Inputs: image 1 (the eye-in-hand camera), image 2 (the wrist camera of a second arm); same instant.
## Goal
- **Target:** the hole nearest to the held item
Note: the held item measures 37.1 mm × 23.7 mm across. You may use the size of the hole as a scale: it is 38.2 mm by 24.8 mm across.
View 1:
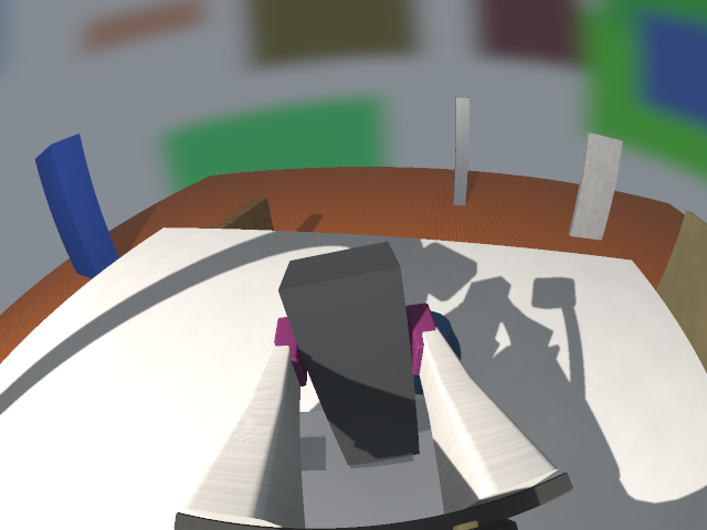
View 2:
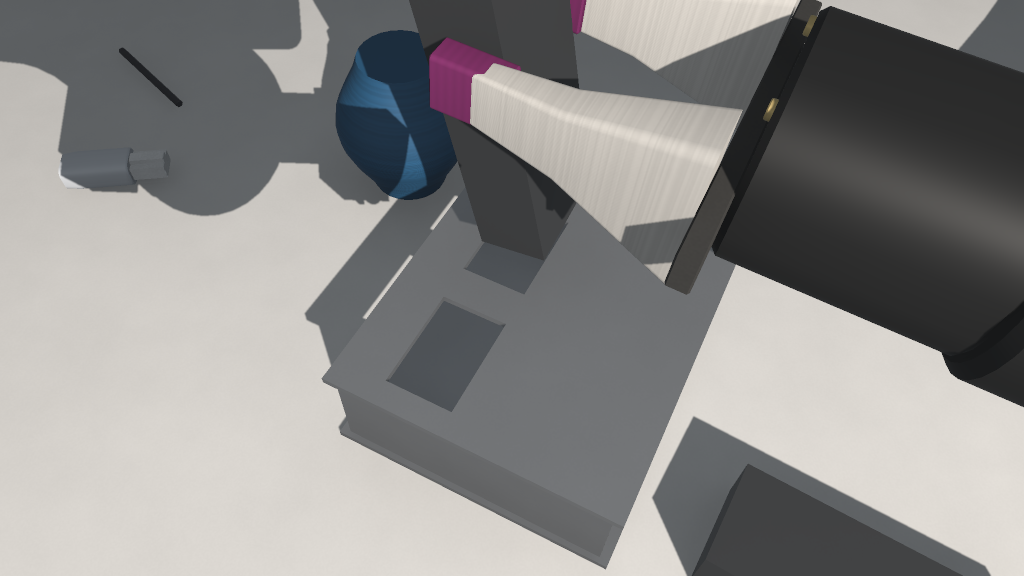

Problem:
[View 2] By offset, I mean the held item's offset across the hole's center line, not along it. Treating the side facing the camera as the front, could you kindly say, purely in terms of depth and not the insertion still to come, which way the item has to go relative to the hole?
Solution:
Toward the back

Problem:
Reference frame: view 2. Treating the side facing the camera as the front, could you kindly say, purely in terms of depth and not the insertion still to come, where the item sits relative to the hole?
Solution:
In front of it

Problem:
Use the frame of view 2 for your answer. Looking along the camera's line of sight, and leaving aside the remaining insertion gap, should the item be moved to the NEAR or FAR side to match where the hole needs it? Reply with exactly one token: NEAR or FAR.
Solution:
FAR

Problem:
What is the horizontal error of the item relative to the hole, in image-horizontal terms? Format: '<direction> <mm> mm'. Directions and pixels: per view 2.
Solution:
right 6.0 mm

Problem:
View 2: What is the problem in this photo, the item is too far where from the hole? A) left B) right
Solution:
B

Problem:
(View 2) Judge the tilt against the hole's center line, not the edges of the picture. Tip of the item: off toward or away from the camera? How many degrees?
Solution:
Away, 2.2°

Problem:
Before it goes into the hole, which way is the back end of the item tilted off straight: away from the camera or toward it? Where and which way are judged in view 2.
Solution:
The back end is tilted 2.2° toward the camera.

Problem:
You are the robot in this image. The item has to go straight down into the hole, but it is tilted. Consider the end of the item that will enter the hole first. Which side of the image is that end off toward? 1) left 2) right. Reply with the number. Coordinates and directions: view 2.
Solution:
2

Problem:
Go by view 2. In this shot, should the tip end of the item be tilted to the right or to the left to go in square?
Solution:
It should be tilted to the left.
